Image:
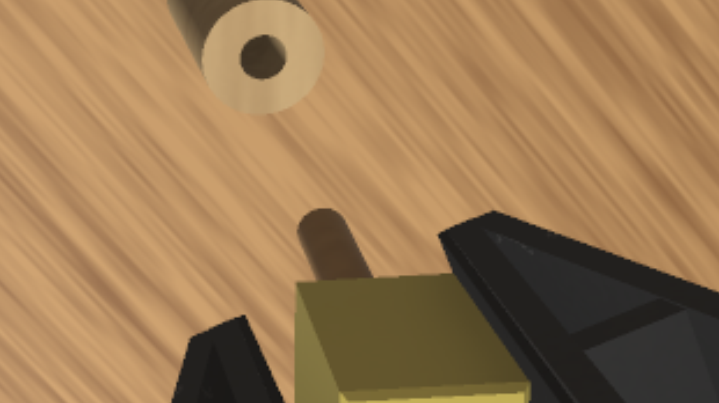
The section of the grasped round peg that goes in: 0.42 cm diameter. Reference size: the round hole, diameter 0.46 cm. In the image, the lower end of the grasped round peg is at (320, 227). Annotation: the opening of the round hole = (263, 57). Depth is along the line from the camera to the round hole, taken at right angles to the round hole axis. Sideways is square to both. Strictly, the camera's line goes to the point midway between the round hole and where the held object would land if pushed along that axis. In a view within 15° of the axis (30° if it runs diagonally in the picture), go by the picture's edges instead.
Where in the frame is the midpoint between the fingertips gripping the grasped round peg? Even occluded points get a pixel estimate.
(372, 348)
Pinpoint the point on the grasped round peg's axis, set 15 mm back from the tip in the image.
(360, 313)
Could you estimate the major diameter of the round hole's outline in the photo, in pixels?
48
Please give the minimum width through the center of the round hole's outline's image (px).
44
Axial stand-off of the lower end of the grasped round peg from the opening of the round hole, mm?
23.4 mm
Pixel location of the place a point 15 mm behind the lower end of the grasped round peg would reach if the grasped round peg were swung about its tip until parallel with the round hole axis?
(367, 308)
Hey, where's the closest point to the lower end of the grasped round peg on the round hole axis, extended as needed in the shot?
(321, 146)
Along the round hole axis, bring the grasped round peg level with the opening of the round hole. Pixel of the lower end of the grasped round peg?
(263, 128)
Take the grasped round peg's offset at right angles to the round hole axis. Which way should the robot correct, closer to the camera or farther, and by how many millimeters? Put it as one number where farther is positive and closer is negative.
-6.5 mm
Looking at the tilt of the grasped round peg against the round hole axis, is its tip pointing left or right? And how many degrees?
3° right
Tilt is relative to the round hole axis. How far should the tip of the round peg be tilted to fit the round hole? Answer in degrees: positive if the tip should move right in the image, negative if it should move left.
-3°
